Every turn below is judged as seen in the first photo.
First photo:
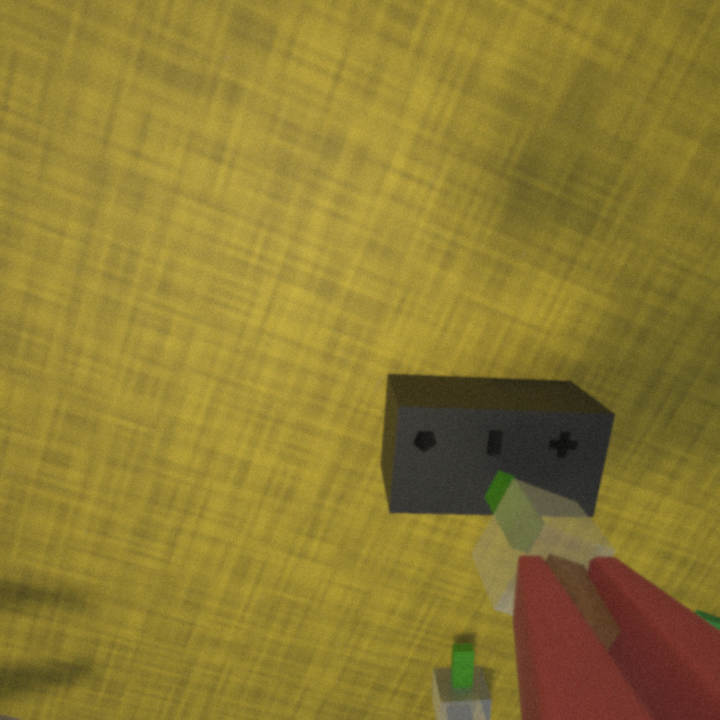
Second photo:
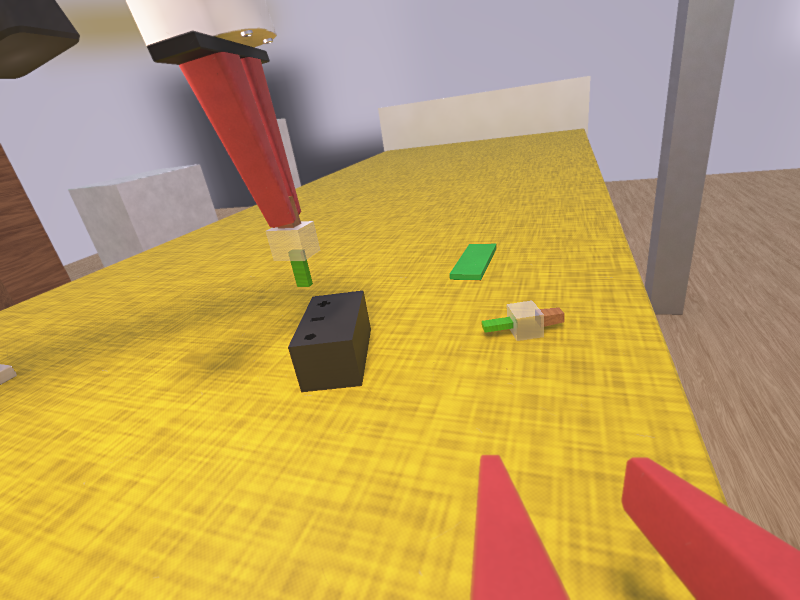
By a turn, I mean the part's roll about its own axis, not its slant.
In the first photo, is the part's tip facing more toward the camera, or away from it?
Away
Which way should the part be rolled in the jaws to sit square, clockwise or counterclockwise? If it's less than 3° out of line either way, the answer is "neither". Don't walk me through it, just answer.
Counterclockwise
